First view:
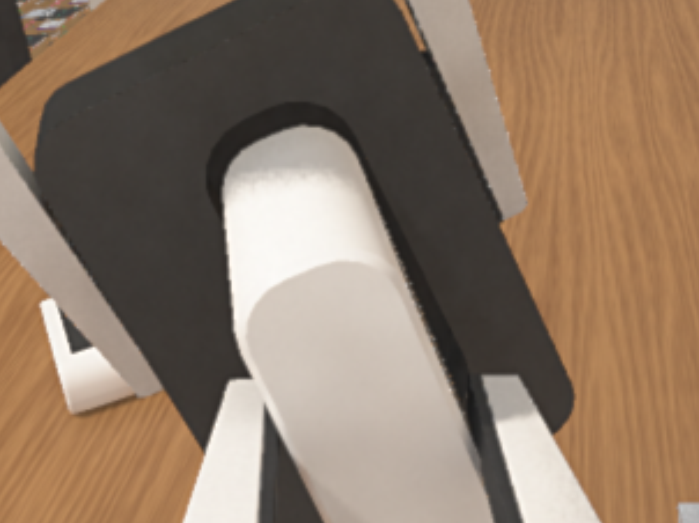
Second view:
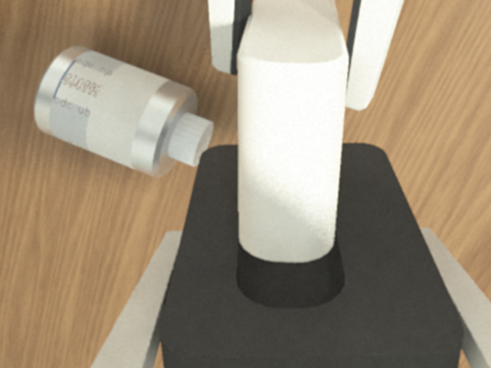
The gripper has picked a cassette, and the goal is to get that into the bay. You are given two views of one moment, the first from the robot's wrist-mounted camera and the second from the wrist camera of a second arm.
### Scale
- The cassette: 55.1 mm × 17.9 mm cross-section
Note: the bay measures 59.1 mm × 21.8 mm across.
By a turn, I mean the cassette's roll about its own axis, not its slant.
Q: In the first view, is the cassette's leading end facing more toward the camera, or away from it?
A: away

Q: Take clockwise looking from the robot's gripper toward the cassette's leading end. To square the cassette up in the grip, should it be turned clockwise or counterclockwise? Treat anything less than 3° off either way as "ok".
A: clockwise

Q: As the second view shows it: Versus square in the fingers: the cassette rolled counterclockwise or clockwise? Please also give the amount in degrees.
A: counterclockwise, 22°

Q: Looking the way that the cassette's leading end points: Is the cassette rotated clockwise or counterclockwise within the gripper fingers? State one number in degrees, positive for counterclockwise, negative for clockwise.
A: 22
